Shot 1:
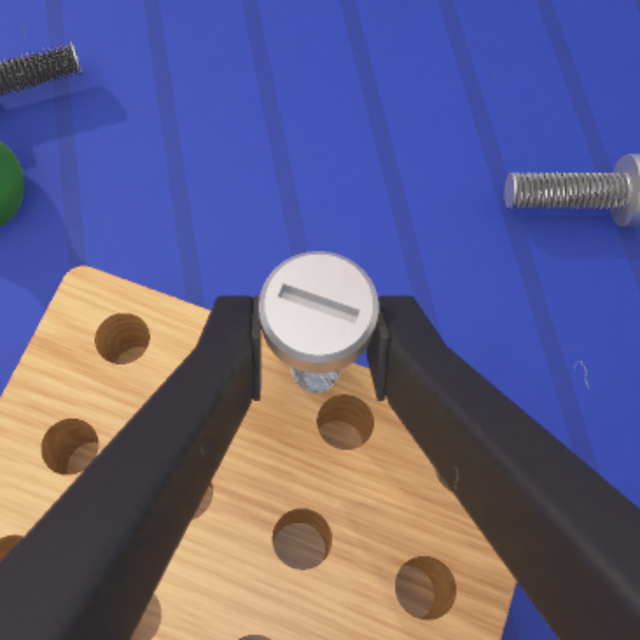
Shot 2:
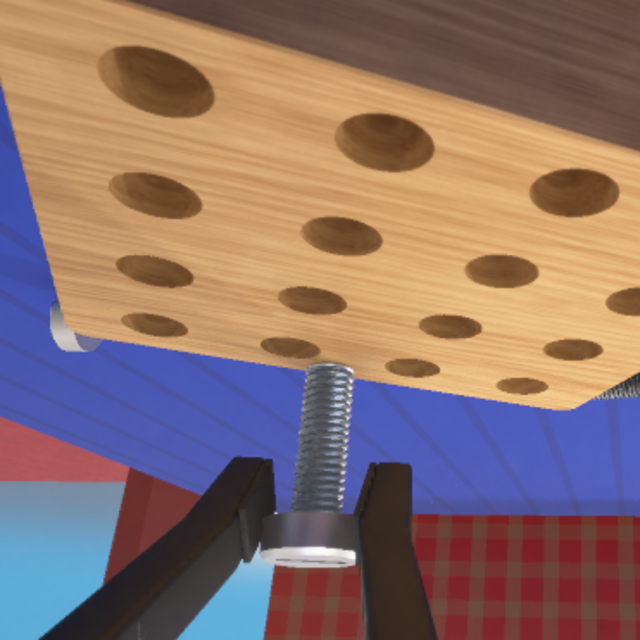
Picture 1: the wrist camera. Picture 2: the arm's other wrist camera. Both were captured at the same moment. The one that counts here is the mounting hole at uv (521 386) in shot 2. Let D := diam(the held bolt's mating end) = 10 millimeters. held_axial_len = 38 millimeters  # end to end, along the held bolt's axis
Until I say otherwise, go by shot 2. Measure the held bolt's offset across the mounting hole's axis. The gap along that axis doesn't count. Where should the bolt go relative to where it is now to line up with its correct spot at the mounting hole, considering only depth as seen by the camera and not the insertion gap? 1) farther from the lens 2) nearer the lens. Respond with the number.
1

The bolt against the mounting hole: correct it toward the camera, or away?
away

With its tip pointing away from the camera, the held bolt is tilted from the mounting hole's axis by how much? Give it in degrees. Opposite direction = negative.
2

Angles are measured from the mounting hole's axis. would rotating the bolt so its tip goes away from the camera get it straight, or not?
no

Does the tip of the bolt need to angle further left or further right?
Further right

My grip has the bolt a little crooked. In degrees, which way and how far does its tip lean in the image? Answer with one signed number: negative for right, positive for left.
2°

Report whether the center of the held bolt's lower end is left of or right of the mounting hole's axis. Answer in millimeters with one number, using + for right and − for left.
-40.1

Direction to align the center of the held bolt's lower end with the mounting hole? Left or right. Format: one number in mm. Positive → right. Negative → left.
40.1
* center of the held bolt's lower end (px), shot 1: (315, 369)
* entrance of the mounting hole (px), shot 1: (122, 338)
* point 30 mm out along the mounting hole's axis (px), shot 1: (91, 277)
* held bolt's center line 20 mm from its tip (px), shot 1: (316, 339)
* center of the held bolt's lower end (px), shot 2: (330, 369)
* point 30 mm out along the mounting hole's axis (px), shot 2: (517, 529)
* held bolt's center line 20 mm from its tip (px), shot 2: (321, 465)
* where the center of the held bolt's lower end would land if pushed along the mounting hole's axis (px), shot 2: (331, 368)
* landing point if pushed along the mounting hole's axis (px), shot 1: (315, 370)

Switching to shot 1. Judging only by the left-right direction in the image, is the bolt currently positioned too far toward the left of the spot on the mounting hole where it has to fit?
No

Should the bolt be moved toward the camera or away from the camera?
away from the camera
